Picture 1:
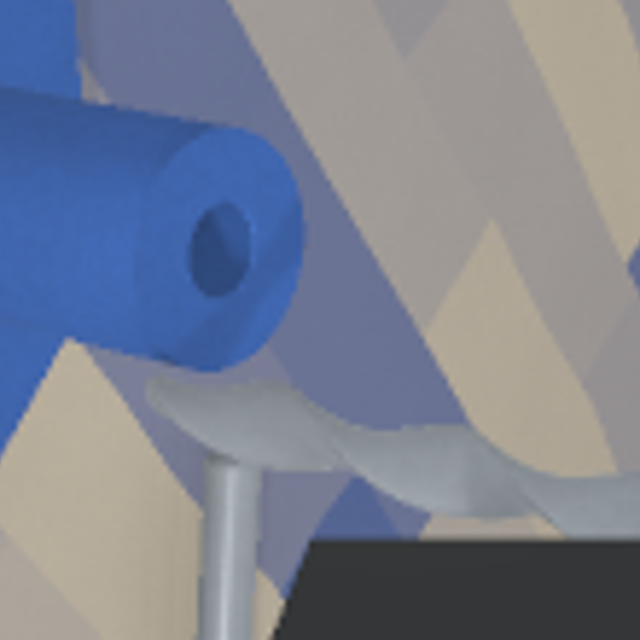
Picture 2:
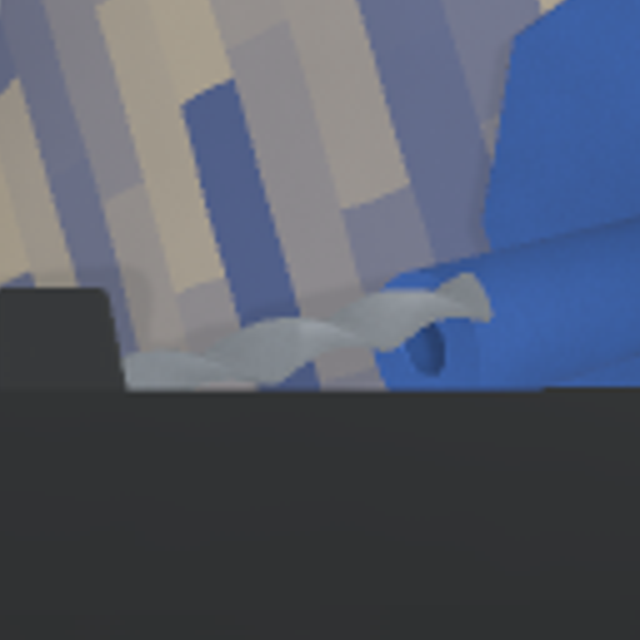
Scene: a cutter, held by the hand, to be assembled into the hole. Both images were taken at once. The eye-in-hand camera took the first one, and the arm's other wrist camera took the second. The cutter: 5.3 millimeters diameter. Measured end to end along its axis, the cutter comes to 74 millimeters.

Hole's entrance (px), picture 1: [223, 251]
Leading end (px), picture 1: [171, 399]
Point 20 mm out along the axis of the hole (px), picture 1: [491, 308]
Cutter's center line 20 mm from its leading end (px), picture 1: [439, 466]
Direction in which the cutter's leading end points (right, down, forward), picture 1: [-0.88, -0.21, 0.42]
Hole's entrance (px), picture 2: [423, 347]
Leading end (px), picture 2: [477, 296]
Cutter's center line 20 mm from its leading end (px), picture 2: [314, 340]
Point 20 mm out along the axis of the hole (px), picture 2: [264, 392]
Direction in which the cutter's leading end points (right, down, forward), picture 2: [0.86, -0.21, 0.46]
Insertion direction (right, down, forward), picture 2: [0.86, -0.21, 0.46]
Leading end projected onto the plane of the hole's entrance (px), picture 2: [478, 296]
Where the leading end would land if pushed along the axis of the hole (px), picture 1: [169, 398]

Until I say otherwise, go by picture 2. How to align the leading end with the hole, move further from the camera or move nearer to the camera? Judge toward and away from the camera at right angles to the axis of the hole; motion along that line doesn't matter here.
Further

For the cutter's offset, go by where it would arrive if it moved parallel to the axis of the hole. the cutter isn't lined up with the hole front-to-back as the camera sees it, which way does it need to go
back, away from the camera

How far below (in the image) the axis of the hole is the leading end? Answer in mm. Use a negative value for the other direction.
-3.3

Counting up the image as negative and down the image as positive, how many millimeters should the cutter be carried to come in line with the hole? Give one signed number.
+3.3 mm
